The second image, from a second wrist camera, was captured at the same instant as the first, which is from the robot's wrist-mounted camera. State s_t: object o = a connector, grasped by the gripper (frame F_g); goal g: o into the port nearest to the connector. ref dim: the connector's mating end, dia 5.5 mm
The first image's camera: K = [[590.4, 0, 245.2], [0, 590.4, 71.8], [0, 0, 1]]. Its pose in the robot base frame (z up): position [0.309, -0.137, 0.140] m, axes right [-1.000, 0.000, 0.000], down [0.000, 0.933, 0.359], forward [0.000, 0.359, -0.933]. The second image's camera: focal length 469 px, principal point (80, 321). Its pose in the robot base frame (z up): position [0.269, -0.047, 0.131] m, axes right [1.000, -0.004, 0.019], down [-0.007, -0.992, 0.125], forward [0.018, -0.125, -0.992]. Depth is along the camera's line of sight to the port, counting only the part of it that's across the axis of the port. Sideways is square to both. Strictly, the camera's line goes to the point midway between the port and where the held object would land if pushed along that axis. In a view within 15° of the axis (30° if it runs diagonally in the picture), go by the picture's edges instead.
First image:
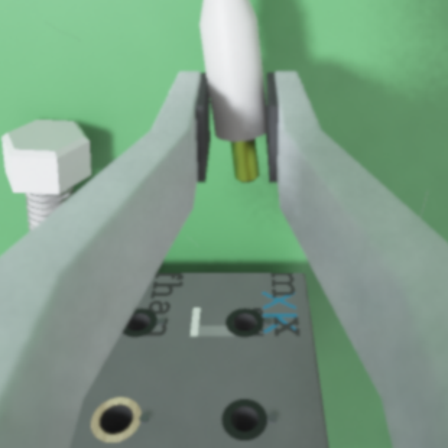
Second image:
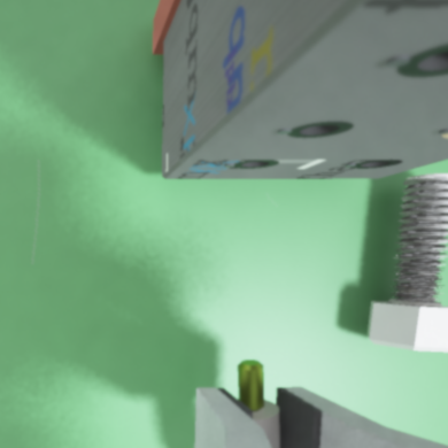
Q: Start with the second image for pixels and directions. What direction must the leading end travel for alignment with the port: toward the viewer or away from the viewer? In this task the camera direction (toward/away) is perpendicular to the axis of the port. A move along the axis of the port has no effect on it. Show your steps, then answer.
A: The second image: leading end at (250, 362), port at (255, 164)
The first image: leading end at (247, 179), port at (244, 322)
Let g be the gap along the axis, d the offset away from the second image's camera, and s the offset to the right in the second image
s ≈ 0.6 mm
In the second image it looks 41.5 mm out along the axis: 0.98 g + 0.18 d = 41.5
In the first image it looks 28.5 mm out along the axis: 0.72 g + 0.65 d - 0.25 s = 28.5
Solving: g = 43.0 mm, d = -3.6 mm
=> away

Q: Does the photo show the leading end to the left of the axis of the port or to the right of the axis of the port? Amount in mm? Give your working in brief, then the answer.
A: Leading end at (250, 362), port at (255, 164)
Gap along the axis ≈ 42.9 mm
Pushed straight in, it lands at (258, 160)
Its miss has a component of 3.1 px to the right
Scale that way ≈ 5.04 px/mm
Offset = 3.1 / 5.04 = 0.6 mm
=> right, 0.6 mm

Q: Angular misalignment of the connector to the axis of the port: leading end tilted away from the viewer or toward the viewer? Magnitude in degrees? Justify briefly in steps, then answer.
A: Leading end at (250, 362)
10 mm back along its center line: (251, 404)
If it were straight, that would be at (248, 406)
The difference has a component of 1.9 px away from the viewer
At about 1.27 px/mm, that's 1.9 / 1.27 = 1.5 mm
Its back end leans asin(1.5 / 10) = 9° that way, so its leading end points toward the viewer
=> toward, 9 deg
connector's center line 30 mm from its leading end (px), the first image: (231, 43)
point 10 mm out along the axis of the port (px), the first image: (244, 290)
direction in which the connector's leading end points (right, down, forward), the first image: [0.11, 0.96, 0.25]
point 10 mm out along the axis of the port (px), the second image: (253, 211)
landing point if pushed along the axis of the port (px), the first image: (247, 332)
